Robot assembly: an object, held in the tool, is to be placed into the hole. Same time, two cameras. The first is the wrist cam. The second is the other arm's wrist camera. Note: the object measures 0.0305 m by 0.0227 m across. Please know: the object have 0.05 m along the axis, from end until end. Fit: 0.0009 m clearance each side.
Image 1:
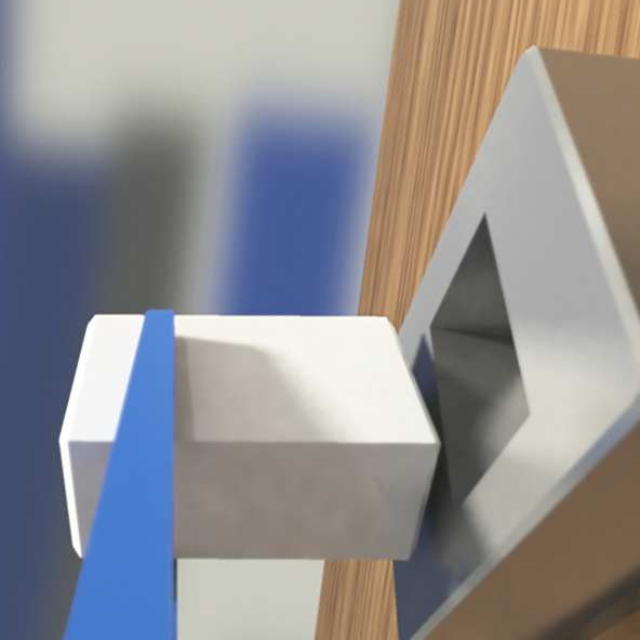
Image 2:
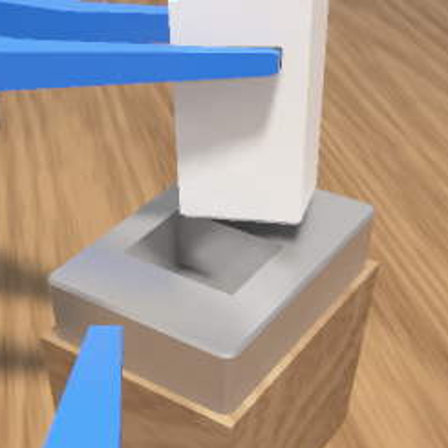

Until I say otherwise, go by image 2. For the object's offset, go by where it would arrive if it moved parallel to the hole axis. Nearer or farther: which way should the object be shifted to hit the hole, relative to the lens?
Nearer
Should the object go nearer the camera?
Yes
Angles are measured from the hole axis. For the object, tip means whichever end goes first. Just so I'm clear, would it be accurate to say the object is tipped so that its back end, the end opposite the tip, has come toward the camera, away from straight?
No
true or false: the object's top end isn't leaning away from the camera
false
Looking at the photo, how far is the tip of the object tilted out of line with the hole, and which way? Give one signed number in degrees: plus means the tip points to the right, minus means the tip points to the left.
2.7°
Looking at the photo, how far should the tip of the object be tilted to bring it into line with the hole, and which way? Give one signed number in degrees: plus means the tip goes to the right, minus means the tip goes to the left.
-2.7°
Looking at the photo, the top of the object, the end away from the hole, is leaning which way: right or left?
left
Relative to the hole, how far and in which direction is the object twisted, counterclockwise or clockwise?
It's twisted 17.8° counterclockwise.
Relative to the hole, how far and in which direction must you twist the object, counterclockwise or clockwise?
Twist it 17.8° clockwise.
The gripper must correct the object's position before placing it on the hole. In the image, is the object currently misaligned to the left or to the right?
To the right
